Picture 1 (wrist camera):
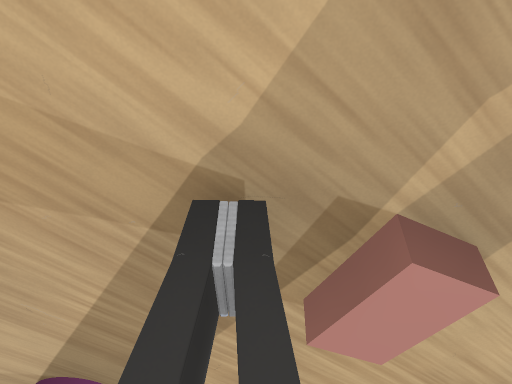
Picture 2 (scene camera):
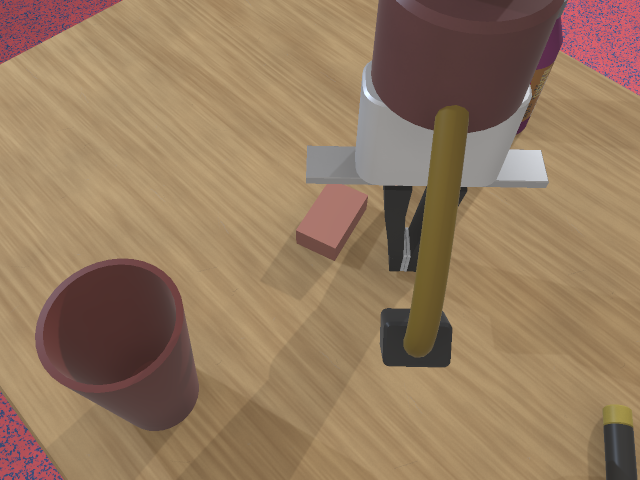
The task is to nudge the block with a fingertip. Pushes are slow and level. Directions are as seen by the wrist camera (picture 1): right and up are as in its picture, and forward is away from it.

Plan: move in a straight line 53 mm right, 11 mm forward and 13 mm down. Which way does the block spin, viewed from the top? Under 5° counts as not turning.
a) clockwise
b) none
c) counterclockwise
a
